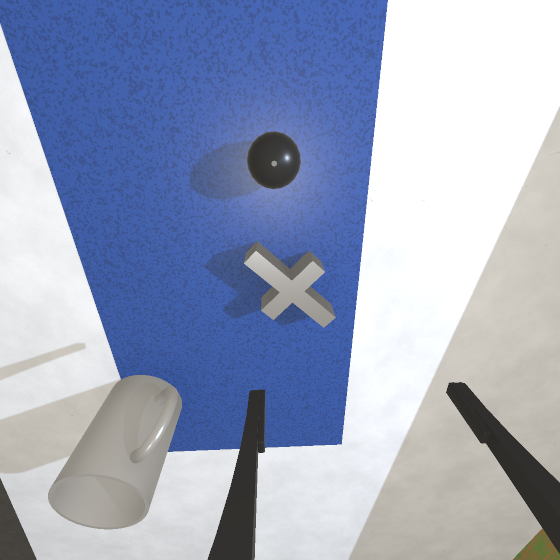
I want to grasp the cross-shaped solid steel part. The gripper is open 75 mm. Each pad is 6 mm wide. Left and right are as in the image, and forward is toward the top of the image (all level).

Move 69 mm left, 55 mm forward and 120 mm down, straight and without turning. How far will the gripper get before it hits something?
All the way

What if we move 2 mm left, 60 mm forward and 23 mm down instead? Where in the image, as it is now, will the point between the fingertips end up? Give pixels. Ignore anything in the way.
(353, 231)

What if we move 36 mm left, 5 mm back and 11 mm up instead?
(269, 422)

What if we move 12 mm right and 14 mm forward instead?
(391, 363)

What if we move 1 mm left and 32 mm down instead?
(338, 341)

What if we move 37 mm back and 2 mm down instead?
(346, 446)

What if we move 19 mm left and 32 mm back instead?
(306, 443)

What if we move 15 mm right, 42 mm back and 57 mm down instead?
(348, 370)

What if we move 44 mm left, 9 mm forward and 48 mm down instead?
(253, 311)
